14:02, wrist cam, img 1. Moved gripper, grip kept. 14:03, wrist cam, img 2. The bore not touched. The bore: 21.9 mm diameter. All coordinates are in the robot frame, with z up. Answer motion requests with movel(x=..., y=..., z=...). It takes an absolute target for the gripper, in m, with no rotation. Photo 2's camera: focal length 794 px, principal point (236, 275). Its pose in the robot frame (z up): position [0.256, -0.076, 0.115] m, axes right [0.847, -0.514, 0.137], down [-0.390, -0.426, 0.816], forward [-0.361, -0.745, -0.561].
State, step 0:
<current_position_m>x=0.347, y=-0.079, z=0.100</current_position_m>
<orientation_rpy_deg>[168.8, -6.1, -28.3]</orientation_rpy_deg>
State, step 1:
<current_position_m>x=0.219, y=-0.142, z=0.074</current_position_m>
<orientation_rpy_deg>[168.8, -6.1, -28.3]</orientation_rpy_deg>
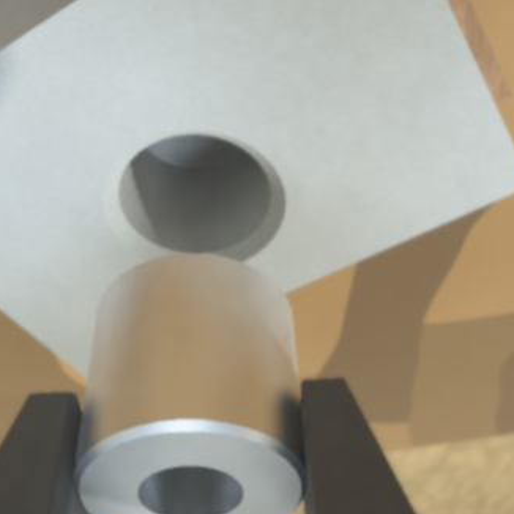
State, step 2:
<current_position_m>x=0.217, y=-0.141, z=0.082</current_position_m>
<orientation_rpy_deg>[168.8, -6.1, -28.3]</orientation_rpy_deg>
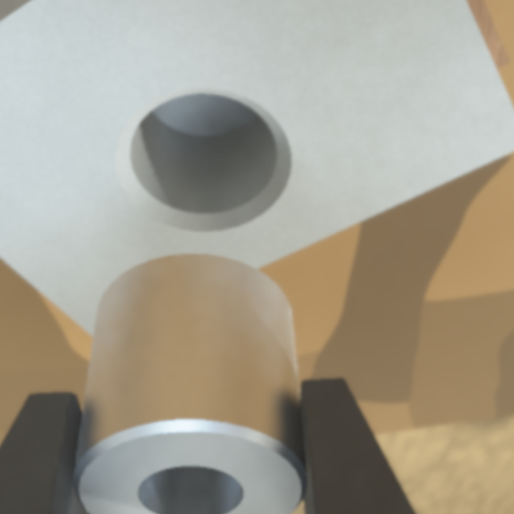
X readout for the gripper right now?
0.217 m
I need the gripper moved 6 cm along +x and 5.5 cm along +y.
movel(x=0.277, y=-0.086, z=0.082)
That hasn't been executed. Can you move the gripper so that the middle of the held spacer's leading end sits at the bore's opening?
movel(x=0.215, y=-0.153, z=0.048)
